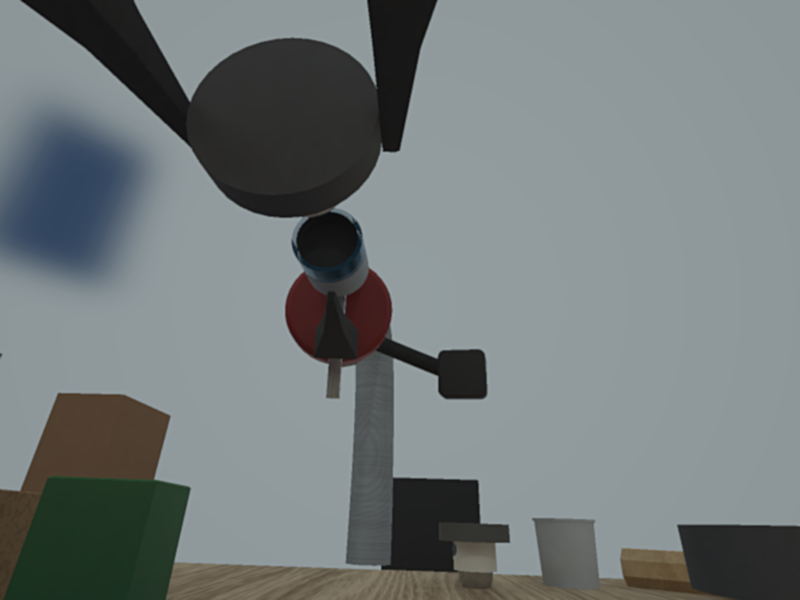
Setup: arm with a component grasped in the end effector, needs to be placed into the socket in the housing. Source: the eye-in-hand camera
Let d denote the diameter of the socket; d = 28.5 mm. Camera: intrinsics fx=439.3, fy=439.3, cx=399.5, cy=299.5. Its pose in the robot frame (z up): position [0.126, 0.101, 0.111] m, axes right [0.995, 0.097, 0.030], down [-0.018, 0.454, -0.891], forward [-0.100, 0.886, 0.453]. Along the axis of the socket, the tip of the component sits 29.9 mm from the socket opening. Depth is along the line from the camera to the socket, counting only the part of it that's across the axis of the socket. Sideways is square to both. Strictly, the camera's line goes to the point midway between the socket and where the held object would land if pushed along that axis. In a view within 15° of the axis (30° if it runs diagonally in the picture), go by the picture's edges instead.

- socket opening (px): [327, 238]
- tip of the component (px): [313, 193]
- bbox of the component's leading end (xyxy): [286, 170, 340, 217]
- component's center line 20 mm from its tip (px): [302, 162]
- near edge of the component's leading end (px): [322, 215]
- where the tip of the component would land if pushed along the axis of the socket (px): [326, 228]
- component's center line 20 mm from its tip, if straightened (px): [302, 162]

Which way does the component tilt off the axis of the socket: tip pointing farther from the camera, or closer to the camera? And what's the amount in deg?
0°

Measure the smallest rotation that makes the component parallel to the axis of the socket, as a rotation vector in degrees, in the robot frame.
[0, 0, 0]

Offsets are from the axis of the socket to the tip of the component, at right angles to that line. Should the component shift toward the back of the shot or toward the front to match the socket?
Toward the front

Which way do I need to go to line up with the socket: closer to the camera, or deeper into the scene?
Closer to the camera.

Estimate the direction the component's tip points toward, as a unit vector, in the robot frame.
[-0.08, 0.99, 0.15]

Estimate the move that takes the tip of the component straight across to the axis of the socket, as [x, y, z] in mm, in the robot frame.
[0.5, 0.8, -5.1]
